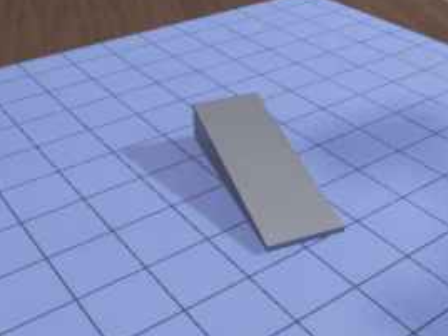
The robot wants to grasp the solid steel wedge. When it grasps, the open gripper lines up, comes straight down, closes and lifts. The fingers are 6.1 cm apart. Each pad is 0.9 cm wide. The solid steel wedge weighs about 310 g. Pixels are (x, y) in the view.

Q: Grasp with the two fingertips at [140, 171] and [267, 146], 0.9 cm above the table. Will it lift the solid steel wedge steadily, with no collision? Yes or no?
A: No
